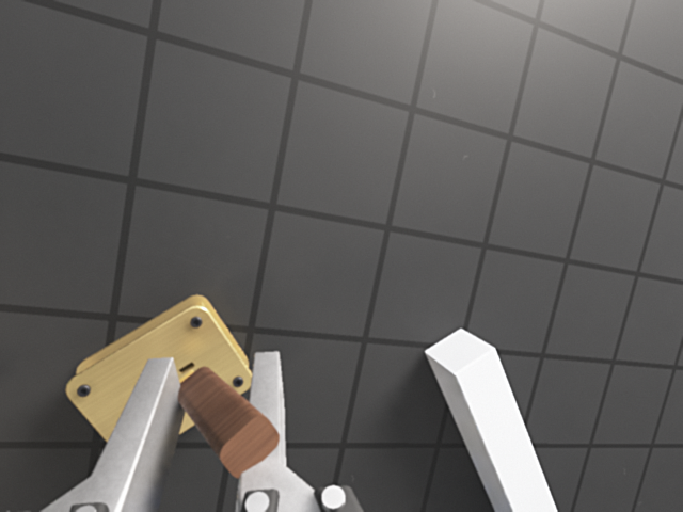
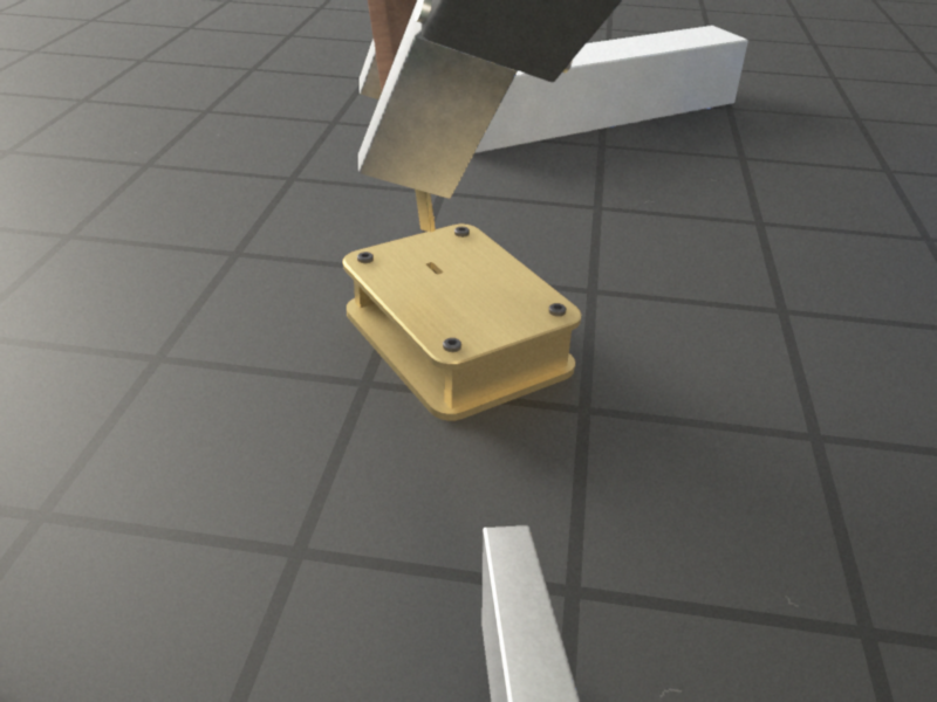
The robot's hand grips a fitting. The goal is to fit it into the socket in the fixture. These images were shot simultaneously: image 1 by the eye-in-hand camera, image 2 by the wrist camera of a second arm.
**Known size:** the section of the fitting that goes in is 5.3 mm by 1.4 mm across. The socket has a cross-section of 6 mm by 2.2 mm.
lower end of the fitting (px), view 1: (186, 376)
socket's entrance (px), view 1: (186, 368)
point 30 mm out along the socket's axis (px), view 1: (184, 409)
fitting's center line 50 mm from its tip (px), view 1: (233, 428)
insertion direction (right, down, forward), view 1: [-0.31, -0.17, 0.94]
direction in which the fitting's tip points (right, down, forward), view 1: [-0.53, -0.02, 0.85]
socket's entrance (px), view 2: (434, 268)
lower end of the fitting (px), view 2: (428, 230)
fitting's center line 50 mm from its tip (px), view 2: (397, 8)
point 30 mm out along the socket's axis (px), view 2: (435, 154)
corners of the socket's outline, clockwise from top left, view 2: (424, 263), (432, 261), (444, 272), (436, 274)
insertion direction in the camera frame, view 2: [-0.03, 0.80, 0.59]
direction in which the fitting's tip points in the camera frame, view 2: [0.12, 0.92, 0.38]
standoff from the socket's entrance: 10 mm
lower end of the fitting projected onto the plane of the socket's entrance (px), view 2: (428, 267)
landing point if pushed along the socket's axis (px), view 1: (187, 364)
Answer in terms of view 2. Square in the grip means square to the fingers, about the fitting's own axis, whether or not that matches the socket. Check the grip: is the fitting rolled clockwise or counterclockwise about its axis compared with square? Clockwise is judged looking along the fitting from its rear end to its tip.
counterclockwise
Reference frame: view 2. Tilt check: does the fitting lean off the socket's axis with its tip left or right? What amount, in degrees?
right, 8°
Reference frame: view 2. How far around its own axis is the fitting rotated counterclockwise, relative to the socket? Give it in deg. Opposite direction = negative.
+1
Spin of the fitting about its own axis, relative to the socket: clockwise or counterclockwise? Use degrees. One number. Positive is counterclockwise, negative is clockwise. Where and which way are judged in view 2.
+1
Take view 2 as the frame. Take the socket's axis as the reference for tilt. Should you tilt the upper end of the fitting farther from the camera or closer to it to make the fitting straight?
closer
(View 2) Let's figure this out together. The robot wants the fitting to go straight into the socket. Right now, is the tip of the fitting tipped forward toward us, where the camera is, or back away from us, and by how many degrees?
Forward toward us, 14 degrees.
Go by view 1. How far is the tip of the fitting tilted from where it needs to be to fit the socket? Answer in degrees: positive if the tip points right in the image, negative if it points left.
-13°
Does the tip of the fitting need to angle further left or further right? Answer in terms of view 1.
Further right
